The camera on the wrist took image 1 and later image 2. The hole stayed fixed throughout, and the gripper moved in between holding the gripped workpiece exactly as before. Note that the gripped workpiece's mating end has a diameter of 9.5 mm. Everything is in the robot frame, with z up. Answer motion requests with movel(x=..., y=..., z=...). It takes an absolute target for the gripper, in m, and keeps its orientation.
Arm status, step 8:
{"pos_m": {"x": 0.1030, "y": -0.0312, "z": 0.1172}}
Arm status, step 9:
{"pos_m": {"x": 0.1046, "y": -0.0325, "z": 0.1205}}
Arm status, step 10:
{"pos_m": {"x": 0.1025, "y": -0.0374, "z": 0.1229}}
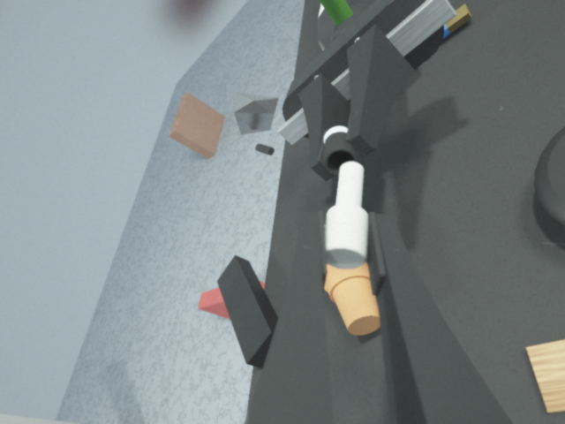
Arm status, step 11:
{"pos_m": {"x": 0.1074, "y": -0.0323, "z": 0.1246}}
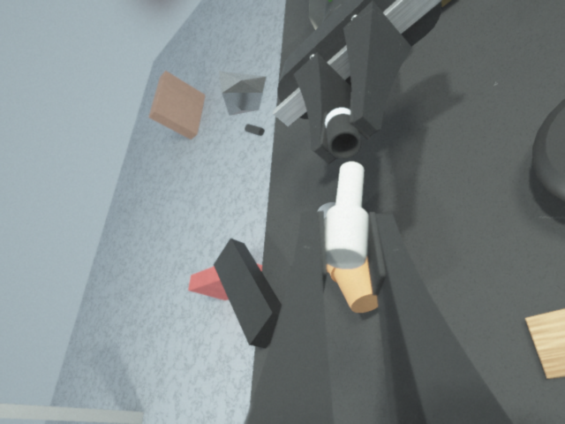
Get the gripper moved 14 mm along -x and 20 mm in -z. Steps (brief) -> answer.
Now at {"x": 0.1074, "y": -0.0323, "z": 0.1246}
Move by {"x": -0.0140, "y": 0.0000, "z": -0.0200}
x: 0.1074 - 0.0140 = 0.0934
y: -0.0323 + 0.0000 = -0.0323
z: 0.1246 - 0.0200 = 0.1046
So: movel(x=0.0934, y=-0.0323, z=0.1046)
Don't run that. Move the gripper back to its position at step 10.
movel(x=0.1025, y=-0.0374, z=0.1229)
